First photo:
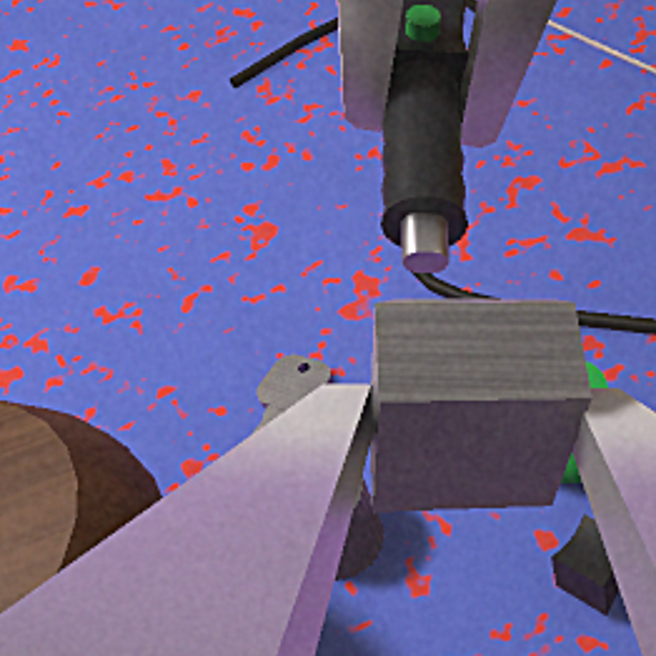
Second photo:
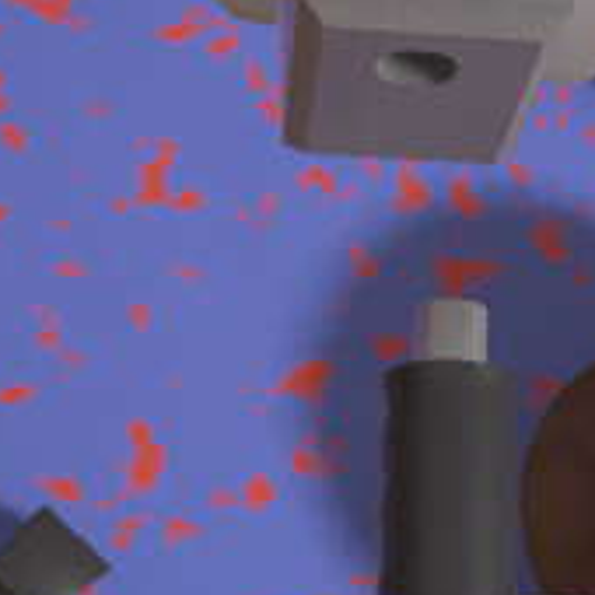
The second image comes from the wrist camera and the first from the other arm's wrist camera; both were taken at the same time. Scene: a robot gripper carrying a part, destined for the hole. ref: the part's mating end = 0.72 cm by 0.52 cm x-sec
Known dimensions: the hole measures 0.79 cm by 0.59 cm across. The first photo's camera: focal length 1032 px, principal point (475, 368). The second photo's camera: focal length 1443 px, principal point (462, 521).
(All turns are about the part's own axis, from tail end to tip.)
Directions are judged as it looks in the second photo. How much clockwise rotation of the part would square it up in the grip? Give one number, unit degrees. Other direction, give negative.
-8

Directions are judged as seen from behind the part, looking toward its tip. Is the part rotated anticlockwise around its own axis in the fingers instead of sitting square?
No

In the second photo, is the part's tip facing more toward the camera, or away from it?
Away

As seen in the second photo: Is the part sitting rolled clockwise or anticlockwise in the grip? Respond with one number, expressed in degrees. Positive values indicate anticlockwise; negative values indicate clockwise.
-8
